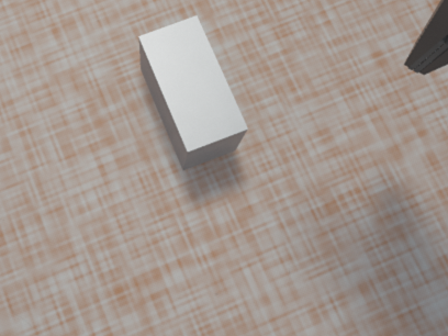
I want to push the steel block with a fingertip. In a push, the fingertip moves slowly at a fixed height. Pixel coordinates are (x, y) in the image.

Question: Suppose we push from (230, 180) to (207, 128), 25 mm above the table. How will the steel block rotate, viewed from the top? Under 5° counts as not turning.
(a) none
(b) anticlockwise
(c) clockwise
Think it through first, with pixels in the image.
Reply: In the image, it goes mostly up.
The center of mass is at (189, 96). Projected to the push's height, it's at (190, 89).
The push's line passes through the center of mass.
Pushing up, through the center of mass, slides it with almost no turn.
Answer: a
